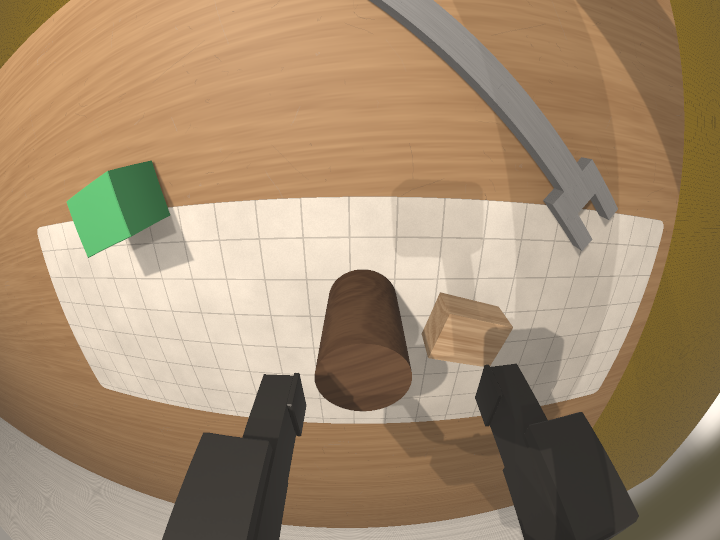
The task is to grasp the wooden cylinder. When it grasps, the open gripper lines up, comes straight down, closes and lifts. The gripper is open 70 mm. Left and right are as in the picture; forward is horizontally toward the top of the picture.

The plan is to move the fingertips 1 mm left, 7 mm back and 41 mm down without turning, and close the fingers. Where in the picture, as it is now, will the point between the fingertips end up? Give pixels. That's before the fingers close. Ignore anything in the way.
(383, 339)

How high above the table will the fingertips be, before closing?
51 mm

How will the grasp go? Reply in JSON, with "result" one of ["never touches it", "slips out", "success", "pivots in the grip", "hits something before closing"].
{"result": "success"}

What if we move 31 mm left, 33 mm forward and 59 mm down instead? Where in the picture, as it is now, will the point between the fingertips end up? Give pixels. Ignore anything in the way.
(323, 252)

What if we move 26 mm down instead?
(388, 346)

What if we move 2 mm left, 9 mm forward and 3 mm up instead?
(389, 377)

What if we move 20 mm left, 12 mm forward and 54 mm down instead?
(346, 293)
